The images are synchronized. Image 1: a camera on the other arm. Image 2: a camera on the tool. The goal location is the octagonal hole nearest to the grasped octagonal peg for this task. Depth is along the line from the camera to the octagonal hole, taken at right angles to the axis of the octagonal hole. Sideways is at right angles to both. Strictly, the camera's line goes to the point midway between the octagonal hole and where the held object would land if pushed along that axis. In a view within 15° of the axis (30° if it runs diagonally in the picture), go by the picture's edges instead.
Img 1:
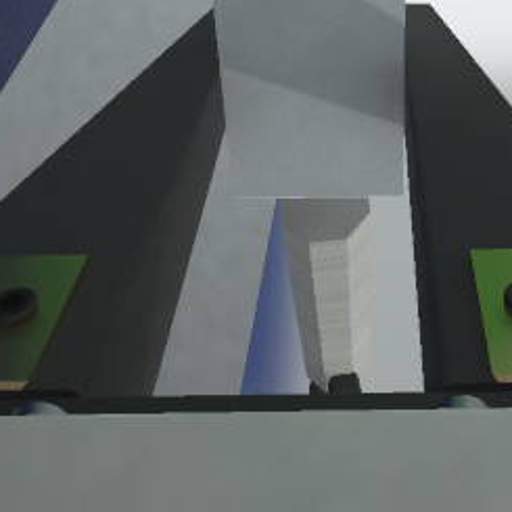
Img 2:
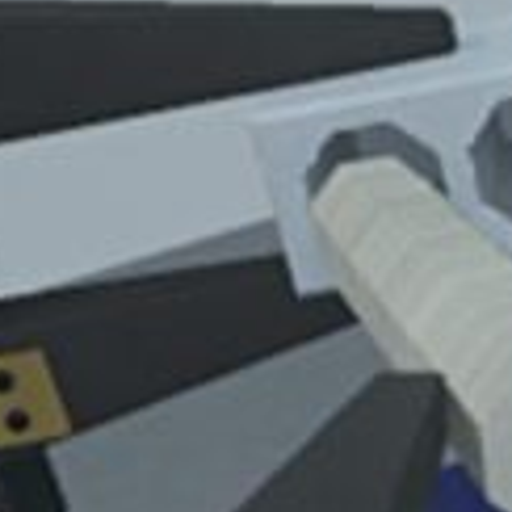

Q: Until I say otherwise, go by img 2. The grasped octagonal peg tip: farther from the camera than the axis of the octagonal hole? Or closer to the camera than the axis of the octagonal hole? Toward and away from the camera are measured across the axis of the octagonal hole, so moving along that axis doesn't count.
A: Closer

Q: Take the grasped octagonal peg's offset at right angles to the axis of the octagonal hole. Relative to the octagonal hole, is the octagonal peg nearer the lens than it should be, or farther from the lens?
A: Nearer

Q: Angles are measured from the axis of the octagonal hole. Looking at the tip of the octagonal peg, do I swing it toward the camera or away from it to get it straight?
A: Toward

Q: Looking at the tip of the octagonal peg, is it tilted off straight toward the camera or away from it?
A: Away
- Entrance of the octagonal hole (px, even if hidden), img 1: [320, 147]
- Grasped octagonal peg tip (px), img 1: [324, 200]
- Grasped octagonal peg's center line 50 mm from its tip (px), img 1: [332, 296]
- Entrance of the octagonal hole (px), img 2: [377, 194]
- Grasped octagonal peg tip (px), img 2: [375, 221]
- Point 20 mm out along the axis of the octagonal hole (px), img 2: [357, 233]
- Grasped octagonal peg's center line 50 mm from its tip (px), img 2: [460, 314]
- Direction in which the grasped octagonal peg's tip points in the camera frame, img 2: [-0.36, -0.33, 0.87]
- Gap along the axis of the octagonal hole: 15.4 mm
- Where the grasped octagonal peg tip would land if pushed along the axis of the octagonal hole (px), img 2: [390, 192]
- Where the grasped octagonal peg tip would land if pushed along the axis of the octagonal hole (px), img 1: [321, 141]
